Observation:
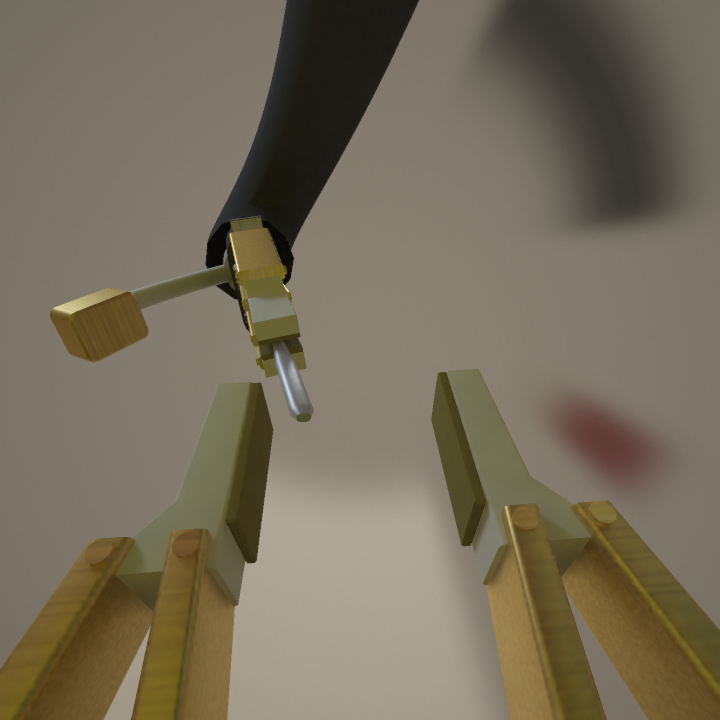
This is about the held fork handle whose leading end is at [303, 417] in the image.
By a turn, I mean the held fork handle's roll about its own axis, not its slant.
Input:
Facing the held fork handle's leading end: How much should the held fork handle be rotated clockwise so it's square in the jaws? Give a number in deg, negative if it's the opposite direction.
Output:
-14
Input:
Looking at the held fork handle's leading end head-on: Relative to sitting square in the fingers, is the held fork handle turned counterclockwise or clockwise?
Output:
Clockwise
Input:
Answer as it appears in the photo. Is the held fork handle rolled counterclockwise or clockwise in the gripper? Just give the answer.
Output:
Clockwise
